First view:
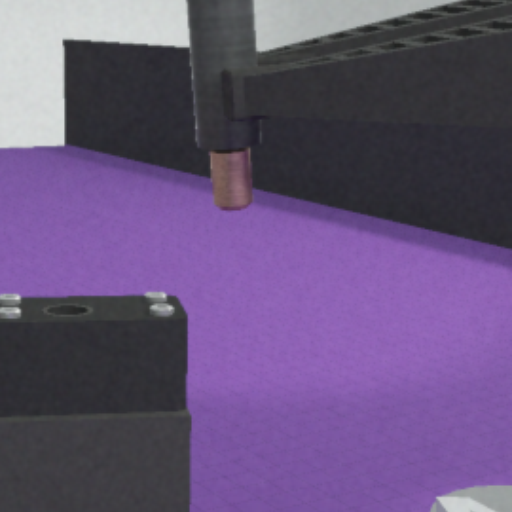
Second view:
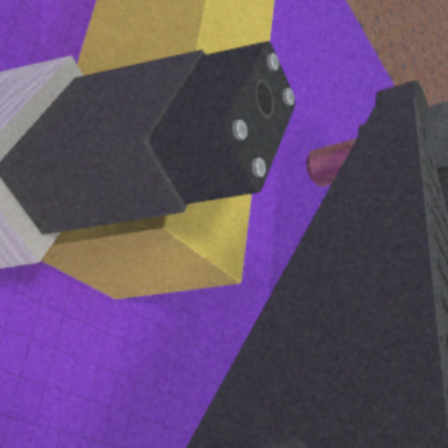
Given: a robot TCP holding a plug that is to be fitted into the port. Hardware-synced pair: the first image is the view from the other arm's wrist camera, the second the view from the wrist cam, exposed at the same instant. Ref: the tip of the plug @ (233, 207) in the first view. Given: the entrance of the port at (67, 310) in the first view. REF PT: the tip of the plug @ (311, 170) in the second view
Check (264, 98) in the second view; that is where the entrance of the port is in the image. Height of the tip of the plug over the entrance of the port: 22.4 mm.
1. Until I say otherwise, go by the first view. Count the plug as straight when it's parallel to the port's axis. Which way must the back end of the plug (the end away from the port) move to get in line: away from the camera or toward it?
Away from the camera

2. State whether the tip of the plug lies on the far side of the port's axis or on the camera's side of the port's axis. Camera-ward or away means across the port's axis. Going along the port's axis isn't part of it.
far side

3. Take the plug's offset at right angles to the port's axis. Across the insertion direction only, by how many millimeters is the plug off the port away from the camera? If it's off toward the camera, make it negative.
+3.7 mm

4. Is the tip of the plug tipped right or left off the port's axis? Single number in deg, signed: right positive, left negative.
5

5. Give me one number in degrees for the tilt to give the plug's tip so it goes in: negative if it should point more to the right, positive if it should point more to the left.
+5°
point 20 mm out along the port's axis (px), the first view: (66, 219)
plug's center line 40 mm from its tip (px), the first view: (221, 17)
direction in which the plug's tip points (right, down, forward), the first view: [0.06, 0.93, 0.35]
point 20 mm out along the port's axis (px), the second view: (331, 85)
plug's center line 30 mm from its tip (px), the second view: (437, 135)
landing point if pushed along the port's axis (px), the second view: (224, 184)
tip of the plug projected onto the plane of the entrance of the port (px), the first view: (231, 307)
